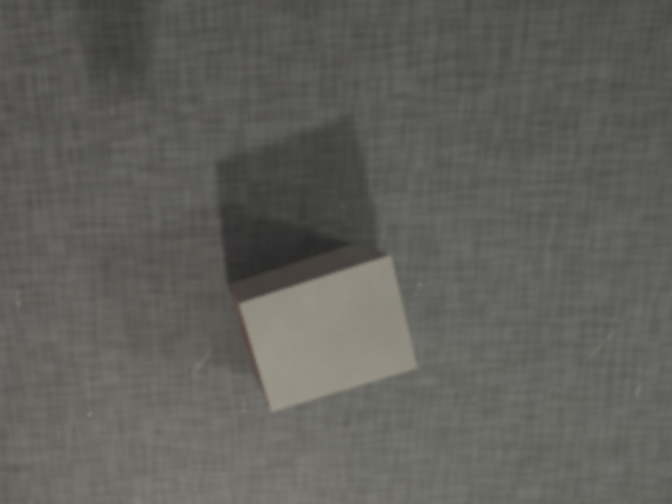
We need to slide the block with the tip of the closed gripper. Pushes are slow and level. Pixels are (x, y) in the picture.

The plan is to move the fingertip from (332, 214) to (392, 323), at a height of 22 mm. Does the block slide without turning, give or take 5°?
No
